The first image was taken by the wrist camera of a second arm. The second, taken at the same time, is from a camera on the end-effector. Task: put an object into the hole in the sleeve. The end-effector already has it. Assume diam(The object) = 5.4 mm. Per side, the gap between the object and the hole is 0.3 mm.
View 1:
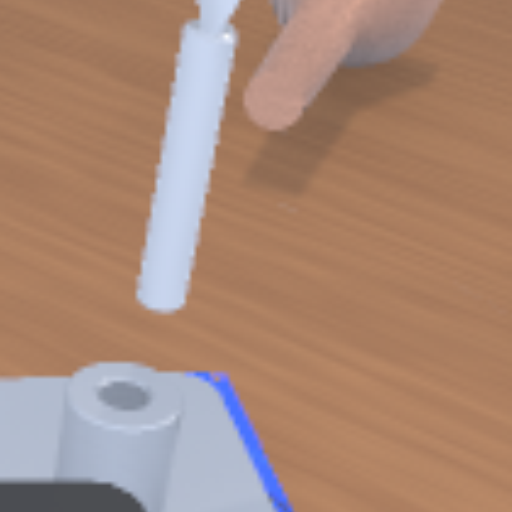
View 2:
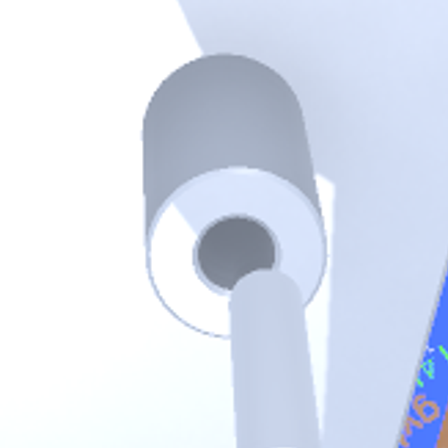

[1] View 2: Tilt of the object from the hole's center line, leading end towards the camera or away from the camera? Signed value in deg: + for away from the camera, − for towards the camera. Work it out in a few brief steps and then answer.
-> If it were straight, the object would be seen about 23° from end-on
It's seen about 21° from end-on
Its tail end leans 23 - 21 = 2° towards the camera, so its leading end points away from the camera
Answer: +2
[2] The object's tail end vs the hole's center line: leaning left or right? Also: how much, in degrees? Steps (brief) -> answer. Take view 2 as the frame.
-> Leading end at [265, 302]
20 mm back along its center line: [275, 411]
If it were straight, that would be at [281, 420]
The difference has a component of 4.3 px left
At about 15.23 px/mm, that's 4.3 / 15.23 = 0.3 mm
Its tail end leans asin(0.3 / 20) = 1° that way, so its leading end points right
Answer: 1° left
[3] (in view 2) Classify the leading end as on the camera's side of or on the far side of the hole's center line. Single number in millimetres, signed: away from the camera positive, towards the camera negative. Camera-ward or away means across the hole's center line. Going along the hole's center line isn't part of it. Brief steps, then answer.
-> View 2: leading end at [265, 302], hole at [236, 256]
View 1: leading end at [159, 302], hole at [124, 393]
Let g be the gap along the axis, d the offset away from view 2's camera, and s the offset to the right in view 2
s ≈ 1.8 mm
In view 2 it looks 3.5 mm out along the axis: 0.37 g + 0.93 d - 0.01 s = 3.5
In view 1 it looks 10.8 mm out along the axis: 0.82 g - 0.34 d - 0.45 s = 10.8
Solving: g = 13.5 mm, d = -1.6 mm
Answer: -1.6
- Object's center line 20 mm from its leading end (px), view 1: [190, 140]
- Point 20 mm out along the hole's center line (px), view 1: [147, 247]
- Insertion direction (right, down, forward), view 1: [-0.06, 0.78, 0.62]
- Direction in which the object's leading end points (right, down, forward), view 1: [-0.08, 0.80, 0.60]
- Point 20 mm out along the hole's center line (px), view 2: [248, 362]
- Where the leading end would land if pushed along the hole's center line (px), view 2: [257, 234]
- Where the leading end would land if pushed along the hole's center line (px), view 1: [144, 398]
